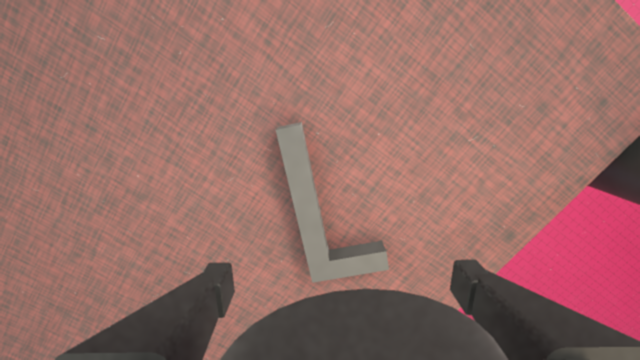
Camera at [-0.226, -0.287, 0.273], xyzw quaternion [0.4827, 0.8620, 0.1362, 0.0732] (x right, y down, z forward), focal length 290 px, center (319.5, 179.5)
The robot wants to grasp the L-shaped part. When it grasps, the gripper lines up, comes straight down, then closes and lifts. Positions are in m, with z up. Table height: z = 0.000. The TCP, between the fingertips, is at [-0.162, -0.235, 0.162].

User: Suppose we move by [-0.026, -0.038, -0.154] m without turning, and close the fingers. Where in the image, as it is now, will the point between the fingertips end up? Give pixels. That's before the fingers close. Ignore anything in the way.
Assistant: [309, 132]

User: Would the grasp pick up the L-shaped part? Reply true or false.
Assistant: true

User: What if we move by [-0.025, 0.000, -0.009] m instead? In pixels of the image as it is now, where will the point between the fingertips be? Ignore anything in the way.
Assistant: [370, 224]

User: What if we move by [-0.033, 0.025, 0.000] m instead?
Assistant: [433, 246]
